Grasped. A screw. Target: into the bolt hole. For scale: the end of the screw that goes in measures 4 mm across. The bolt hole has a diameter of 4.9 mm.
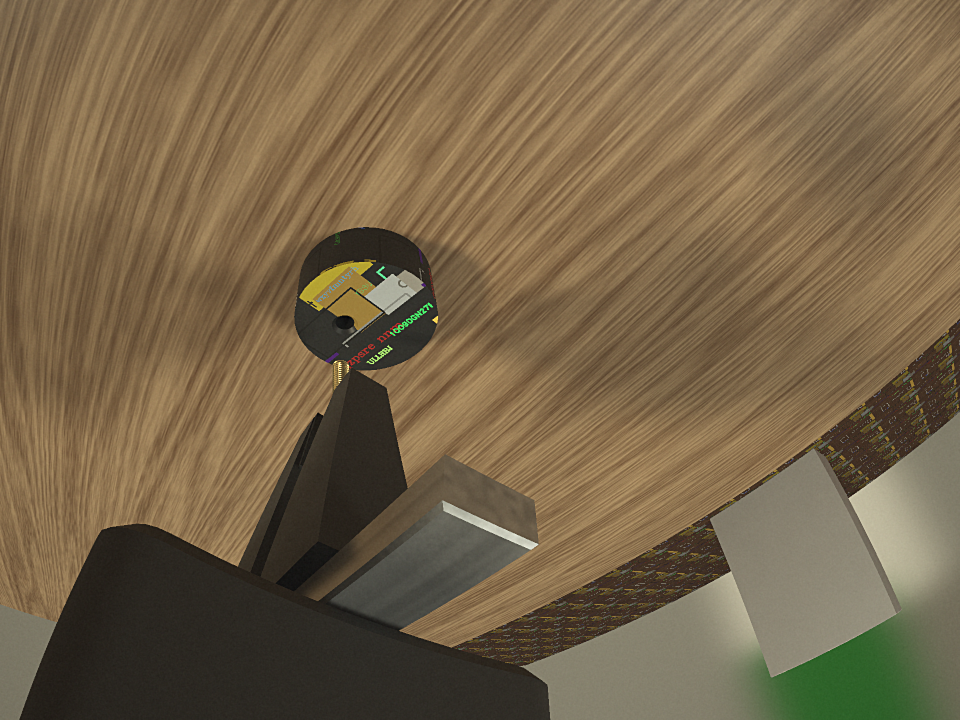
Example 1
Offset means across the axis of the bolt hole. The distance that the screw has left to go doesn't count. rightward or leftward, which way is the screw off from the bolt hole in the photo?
leftward
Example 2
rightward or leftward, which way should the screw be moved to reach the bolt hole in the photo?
rightward
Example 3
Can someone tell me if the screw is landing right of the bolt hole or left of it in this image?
It's landing left of it.
